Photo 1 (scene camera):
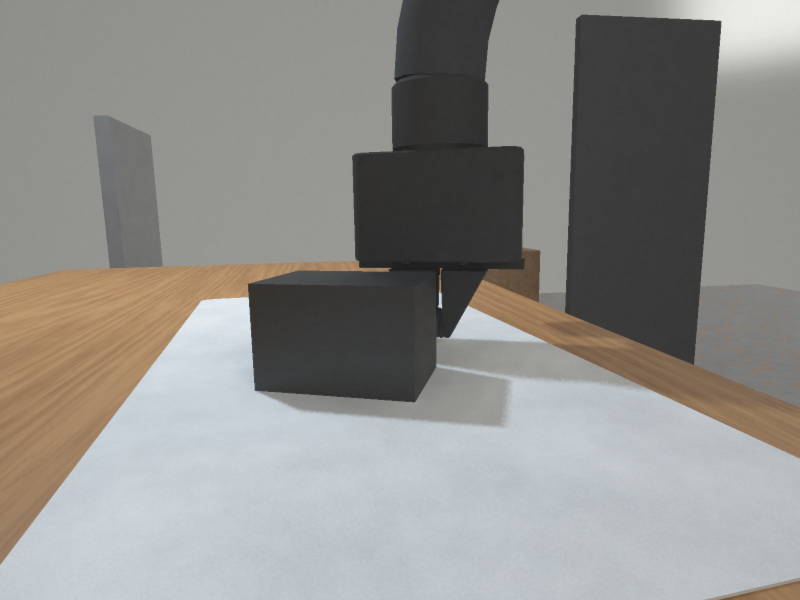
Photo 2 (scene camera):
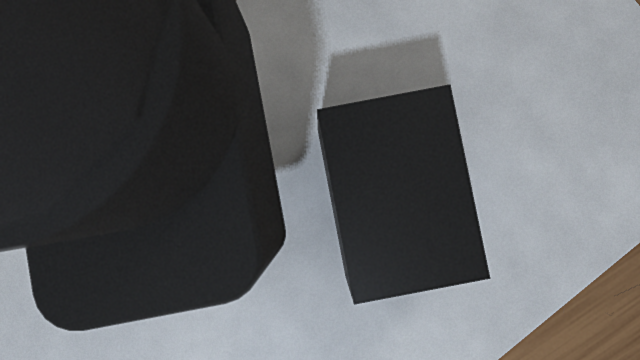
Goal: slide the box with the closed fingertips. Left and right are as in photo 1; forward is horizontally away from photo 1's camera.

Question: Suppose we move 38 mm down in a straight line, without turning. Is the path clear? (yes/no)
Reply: no
